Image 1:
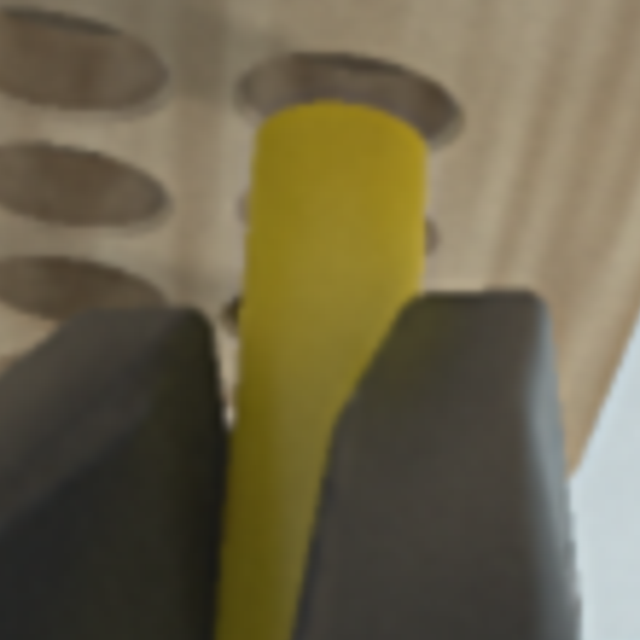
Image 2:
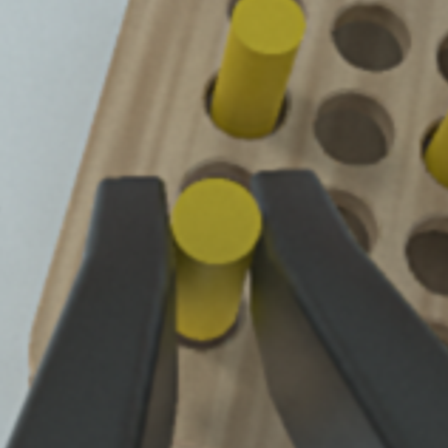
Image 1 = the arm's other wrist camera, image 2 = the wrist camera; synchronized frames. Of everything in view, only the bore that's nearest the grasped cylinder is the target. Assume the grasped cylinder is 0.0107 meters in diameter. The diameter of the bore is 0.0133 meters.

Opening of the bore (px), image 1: [348, 109]
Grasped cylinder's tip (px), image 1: [340, 150]
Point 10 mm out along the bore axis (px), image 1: [333, 253]
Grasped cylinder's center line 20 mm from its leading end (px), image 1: [323, 438]
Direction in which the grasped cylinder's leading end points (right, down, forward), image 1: [-0.04, -0.91, 0.41]
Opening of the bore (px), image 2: [198, 305]
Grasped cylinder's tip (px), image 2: [201, 303]
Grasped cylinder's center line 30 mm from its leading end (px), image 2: [212, 240]
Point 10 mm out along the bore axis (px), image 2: [206, 280]
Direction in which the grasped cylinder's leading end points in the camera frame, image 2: [-0.04, 0.39, 0.92]
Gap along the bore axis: 3 mm
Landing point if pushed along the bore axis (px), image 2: [199, 311]
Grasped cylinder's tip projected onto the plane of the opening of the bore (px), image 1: [346, 102]

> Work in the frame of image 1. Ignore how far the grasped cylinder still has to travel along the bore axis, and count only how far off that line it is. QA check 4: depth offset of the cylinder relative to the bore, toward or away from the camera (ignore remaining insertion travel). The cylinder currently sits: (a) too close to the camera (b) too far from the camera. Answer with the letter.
a

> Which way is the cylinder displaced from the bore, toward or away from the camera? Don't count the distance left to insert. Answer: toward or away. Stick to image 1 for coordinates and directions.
toward

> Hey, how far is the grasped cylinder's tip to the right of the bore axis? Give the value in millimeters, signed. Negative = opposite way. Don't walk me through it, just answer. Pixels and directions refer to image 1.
0

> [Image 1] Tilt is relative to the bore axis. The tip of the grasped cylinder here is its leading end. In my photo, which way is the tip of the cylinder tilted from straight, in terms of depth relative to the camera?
Away from the camera

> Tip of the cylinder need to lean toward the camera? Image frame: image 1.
Yes

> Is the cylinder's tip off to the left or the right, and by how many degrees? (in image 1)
The left, 2.1°

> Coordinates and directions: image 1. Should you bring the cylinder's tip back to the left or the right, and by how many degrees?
The right, 2.1°
